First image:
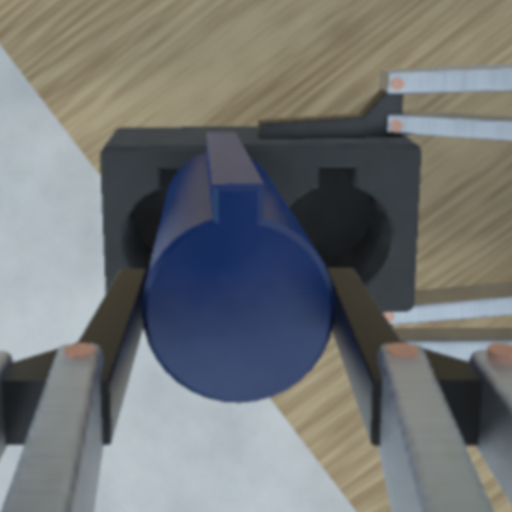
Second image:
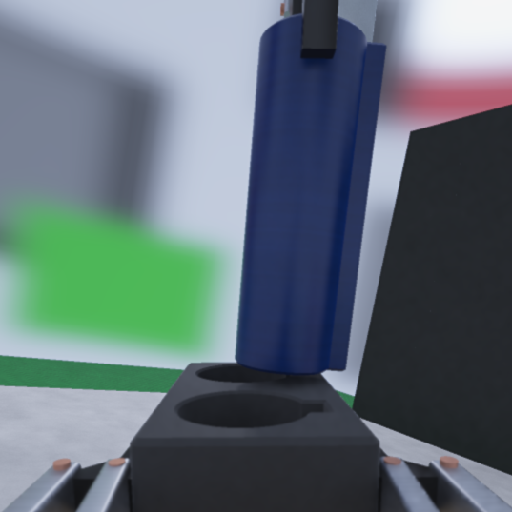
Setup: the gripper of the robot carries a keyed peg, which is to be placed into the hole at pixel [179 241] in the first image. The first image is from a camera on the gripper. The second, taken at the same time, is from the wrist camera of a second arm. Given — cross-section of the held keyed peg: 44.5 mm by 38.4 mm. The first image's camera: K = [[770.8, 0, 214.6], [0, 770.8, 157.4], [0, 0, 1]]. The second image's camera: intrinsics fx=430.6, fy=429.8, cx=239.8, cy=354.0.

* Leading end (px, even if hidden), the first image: [221, 204]
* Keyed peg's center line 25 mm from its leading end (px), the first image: [223, 218]
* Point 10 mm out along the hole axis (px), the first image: [178, 250]
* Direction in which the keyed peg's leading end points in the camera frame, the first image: [-0.02, -0.12, 0.99]
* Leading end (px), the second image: [281, 365]
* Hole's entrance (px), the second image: [243, 371]
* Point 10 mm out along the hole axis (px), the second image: [243, 349]
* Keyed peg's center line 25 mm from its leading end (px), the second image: [287, 303]
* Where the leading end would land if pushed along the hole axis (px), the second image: [281, 378]
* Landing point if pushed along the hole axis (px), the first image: [221, 200]
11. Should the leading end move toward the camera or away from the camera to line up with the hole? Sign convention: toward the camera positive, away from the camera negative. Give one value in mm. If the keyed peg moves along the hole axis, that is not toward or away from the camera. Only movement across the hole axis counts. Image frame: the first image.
-16.4
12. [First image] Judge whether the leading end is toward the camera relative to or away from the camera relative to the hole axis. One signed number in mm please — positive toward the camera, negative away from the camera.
16.4
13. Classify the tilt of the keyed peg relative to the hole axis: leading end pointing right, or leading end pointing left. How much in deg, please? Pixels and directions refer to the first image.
1 deg left
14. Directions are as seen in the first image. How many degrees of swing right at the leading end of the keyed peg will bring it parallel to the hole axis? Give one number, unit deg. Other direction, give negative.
1
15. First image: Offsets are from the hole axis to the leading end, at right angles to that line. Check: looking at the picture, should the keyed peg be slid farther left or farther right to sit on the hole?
Farther left
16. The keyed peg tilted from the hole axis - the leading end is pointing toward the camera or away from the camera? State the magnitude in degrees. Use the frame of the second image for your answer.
1 deg away
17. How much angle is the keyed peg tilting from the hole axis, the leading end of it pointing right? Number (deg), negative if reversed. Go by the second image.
-5
